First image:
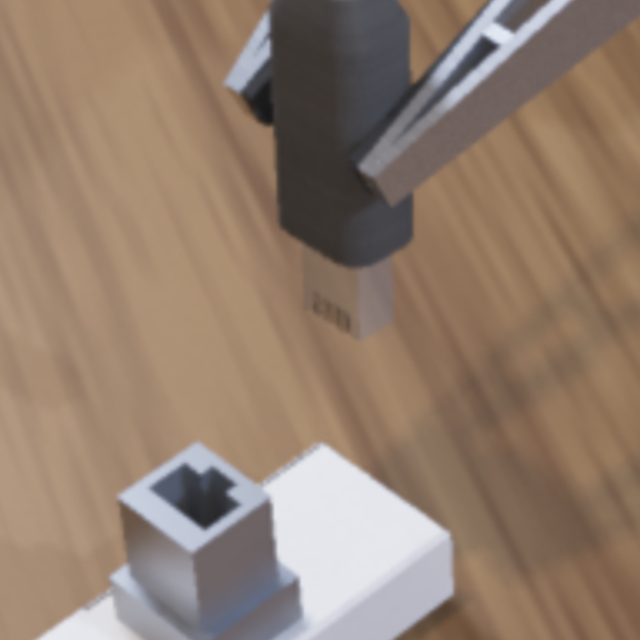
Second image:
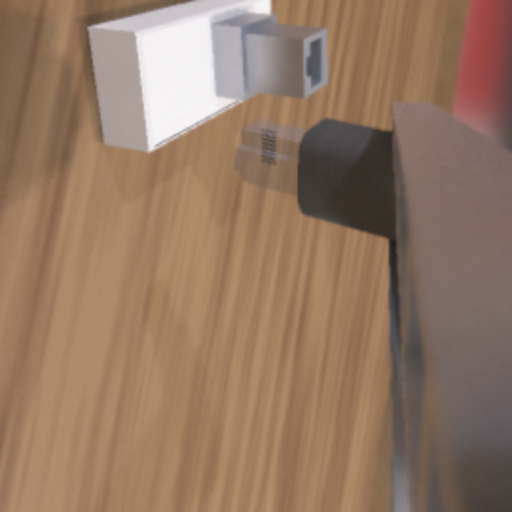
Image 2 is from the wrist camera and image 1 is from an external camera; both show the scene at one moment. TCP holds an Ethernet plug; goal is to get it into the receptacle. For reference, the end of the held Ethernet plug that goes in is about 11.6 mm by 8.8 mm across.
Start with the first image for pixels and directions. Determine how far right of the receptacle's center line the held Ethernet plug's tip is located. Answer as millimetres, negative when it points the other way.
23.7

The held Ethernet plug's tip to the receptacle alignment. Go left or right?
left

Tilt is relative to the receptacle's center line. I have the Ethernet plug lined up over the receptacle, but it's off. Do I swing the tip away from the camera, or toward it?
Away from the camera.

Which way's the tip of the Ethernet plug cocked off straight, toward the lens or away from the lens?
Toward

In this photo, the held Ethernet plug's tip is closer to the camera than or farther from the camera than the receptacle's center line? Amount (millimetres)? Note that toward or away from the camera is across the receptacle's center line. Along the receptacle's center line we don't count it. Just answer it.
farther, 30.9 mm

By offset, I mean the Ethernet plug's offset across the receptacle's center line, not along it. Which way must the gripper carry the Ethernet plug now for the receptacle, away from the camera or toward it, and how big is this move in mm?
Toward the camera, 30.9 mm.

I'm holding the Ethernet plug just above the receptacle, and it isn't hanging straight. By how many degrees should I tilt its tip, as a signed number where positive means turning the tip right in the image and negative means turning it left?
2°
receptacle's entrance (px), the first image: x=194, y=496
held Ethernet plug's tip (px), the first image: x=348, y=315
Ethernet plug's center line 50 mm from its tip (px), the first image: x=338, y=17
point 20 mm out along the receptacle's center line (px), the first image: x=181, y=390
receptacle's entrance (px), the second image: x=316, y=62
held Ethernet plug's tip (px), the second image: x=250, y=150
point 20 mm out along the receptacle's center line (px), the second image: x=390, y=70
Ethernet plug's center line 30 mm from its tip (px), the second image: x=384, y=183
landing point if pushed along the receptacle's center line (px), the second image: x=240, y=148
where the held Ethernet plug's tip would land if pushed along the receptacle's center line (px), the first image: x=349, y=327
